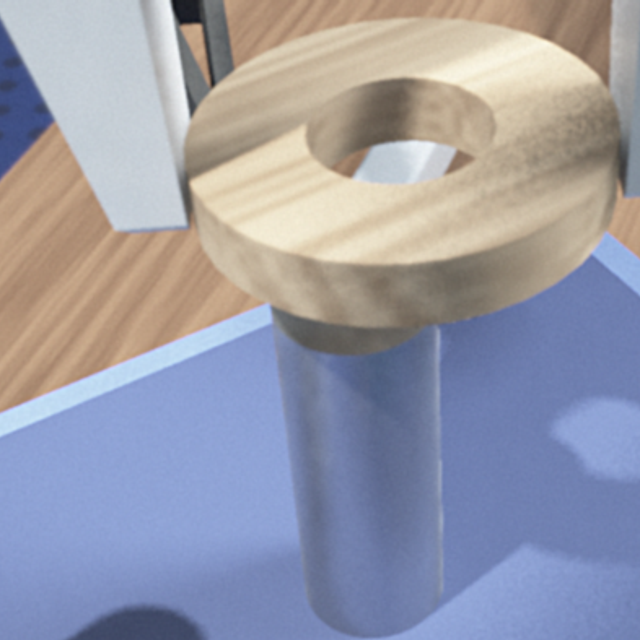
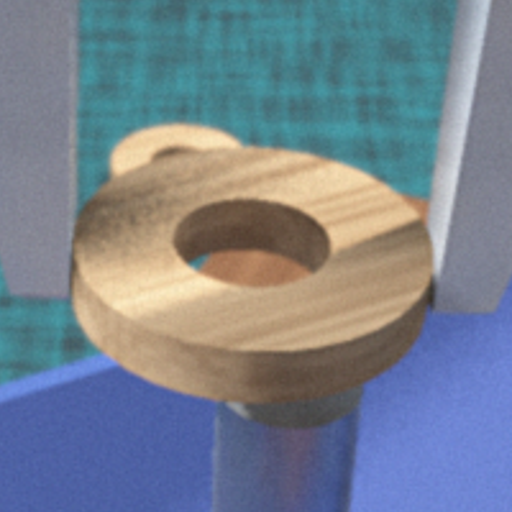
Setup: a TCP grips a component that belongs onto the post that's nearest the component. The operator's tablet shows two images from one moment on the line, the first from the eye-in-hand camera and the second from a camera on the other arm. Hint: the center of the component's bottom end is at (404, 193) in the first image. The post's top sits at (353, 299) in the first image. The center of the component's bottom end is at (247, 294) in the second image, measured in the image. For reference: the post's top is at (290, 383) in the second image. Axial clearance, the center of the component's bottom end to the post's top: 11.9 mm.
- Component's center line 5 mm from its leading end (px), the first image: (401, 146)
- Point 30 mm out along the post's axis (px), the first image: (332, 14)
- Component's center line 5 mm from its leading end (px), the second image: (250, 255)
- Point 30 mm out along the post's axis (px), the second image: (307, 147)
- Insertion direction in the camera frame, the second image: [0.03, 0.78, 0.62]
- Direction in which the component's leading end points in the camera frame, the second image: [0.01, 0.77, 0.64]
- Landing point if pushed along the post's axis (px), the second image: (242, 382)
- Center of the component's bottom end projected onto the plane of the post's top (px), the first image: (408, 296)

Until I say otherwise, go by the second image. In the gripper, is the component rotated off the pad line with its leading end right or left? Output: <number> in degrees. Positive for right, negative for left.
0

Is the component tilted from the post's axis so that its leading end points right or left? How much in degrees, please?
Left, 1 degree

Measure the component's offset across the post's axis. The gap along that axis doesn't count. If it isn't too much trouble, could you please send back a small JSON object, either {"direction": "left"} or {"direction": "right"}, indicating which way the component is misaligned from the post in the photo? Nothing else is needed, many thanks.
{"direction": "left"}

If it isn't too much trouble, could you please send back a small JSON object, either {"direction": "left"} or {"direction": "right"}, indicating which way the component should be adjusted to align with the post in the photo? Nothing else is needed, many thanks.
{"direction": "right"}

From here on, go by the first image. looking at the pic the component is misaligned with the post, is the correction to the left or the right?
to the left

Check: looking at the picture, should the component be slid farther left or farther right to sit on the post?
Farther left
